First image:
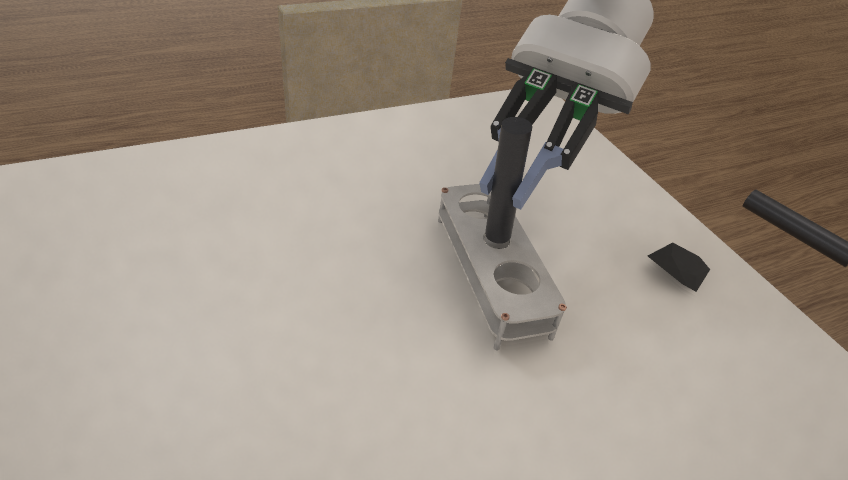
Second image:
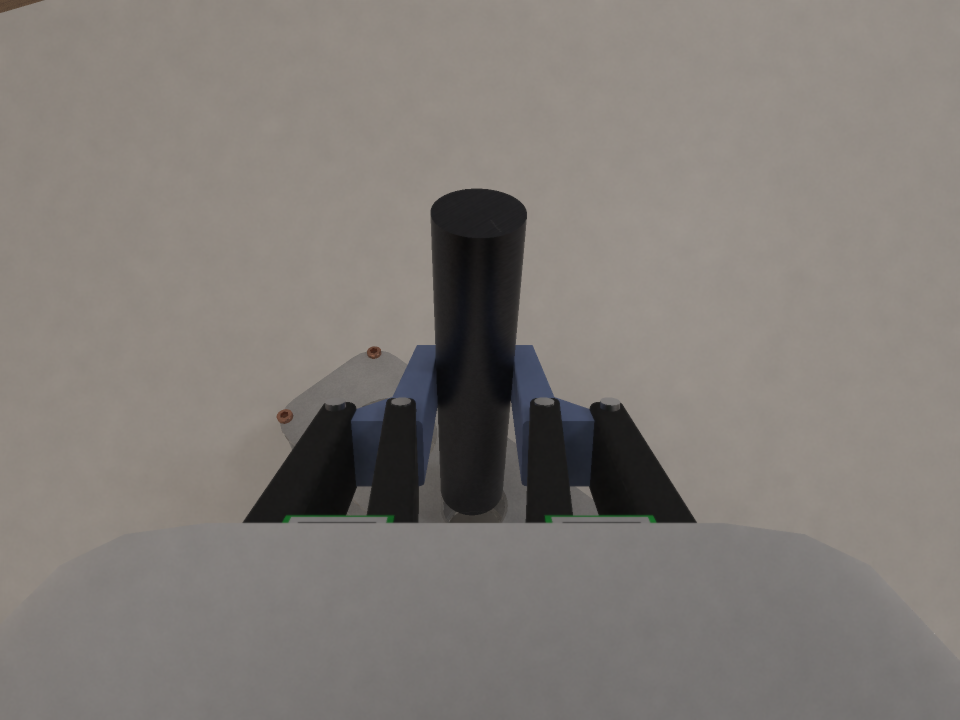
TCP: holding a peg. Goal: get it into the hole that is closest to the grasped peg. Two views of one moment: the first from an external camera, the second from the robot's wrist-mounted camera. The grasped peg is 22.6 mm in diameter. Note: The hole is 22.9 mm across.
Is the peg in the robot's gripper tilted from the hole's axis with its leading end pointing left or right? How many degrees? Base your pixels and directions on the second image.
Left, 1.5 degrees
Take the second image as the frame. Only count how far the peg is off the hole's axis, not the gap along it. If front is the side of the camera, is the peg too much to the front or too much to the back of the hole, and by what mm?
Too much to the back, 2.4 mm.
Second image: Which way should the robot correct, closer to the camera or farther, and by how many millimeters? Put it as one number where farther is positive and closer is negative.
-2.4 mm
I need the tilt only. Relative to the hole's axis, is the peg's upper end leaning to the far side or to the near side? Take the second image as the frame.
Far side
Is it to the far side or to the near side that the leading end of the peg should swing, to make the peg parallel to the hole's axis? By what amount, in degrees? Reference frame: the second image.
Far side, 4.1 degrees
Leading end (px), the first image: (498, 234)
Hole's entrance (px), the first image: (497, 238)
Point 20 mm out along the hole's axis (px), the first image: (501, 221)
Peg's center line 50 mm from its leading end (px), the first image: (505, 190)
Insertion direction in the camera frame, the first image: [-0.09, 0.73, 0.68]
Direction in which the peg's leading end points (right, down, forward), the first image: [-0.03, 0.70, 0.71]
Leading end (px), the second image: (471, 488)
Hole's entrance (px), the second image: (473, 504)
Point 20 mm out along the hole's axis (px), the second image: (473, 476)
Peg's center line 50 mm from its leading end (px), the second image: (474, 393)
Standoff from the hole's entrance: 7.8 mm
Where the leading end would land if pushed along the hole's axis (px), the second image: (472, 498)
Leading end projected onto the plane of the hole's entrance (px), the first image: (496, 240)
